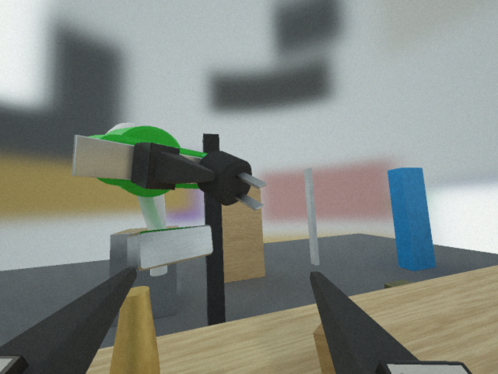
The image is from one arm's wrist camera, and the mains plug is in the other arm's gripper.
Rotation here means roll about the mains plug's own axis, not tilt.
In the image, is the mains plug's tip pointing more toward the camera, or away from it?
Toward
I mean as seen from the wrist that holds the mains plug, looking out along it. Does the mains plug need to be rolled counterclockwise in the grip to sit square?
Yes
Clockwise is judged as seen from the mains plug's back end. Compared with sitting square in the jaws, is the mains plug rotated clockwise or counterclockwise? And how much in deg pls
19° clockwise
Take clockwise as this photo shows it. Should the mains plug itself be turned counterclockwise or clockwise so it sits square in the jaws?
Clockwise
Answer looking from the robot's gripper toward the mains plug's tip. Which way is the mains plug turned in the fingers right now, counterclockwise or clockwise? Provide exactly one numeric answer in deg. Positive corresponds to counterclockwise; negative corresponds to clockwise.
-19
